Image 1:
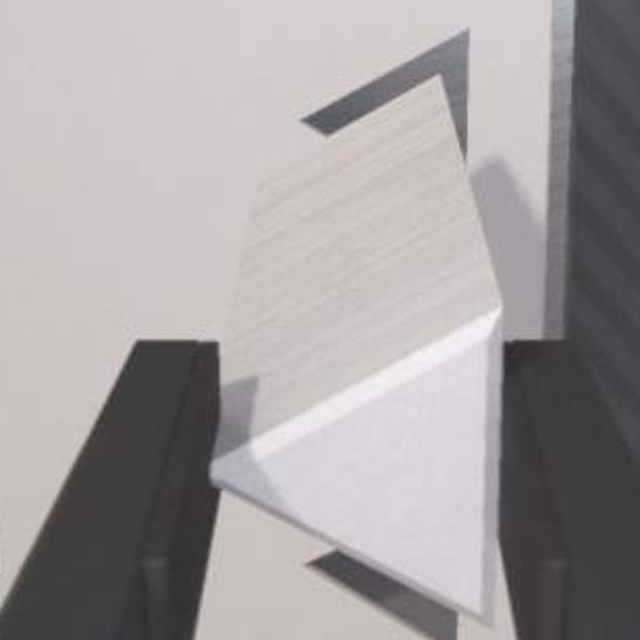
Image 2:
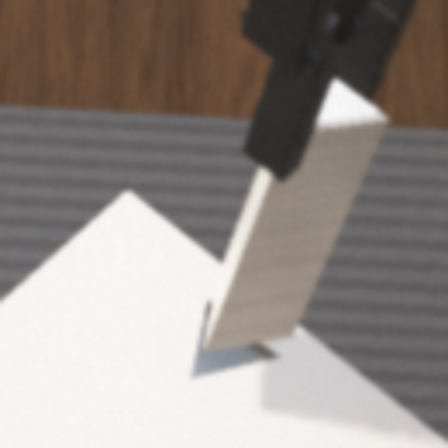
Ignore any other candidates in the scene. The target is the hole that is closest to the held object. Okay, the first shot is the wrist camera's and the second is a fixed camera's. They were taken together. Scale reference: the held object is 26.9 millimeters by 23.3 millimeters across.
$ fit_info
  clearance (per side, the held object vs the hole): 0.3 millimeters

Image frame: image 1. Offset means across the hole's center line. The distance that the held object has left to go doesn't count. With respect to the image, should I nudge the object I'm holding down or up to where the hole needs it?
up

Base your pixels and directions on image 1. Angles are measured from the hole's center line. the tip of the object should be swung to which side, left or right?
right

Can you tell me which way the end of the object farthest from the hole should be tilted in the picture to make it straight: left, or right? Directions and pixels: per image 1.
Left

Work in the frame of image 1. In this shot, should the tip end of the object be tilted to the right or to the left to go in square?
It should be tilted to the right.

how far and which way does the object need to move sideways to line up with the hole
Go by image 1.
2.1 mm right

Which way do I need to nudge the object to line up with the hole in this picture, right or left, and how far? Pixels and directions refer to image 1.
Right, 2.1 mm

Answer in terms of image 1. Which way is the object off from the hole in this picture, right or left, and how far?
Left, 2.1 mm
